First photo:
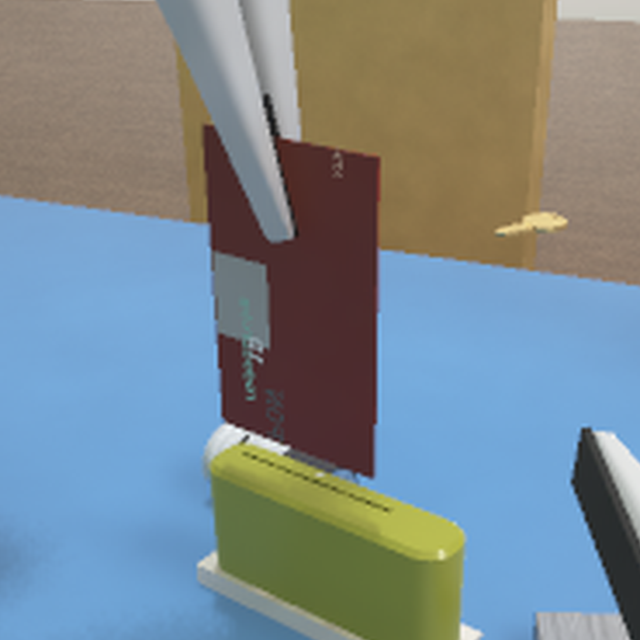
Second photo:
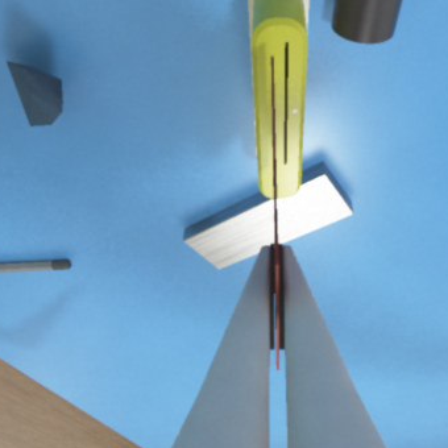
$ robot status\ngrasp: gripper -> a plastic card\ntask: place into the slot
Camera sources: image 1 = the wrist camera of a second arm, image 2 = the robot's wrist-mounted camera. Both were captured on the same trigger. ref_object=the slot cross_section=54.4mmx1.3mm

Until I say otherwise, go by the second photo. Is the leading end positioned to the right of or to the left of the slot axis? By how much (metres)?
Left, 0.0050 m

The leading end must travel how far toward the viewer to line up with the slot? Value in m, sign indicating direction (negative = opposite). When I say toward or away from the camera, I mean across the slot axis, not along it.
-0.0022

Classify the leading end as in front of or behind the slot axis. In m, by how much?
In front, 0.0022 m

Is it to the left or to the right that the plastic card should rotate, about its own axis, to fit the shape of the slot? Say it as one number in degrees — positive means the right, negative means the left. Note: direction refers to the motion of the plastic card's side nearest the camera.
0

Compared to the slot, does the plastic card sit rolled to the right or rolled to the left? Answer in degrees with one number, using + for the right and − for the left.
0

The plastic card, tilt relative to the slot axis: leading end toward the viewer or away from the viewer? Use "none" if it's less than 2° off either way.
none
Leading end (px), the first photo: [295, 449]
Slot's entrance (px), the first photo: [313, 480]
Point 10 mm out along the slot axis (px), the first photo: [312, 451]
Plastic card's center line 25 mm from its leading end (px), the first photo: [292, 369]
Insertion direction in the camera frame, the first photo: [0.04, 0.84, 0.54]
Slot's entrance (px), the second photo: [286, 110]
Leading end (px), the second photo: [273, 125]
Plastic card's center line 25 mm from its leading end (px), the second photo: [274, 169]
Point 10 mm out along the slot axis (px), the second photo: [286, 125]
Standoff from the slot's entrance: 0.0124 m
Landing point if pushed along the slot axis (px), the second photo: [273, 106]
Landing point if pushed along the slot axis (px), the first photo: [296, 486]
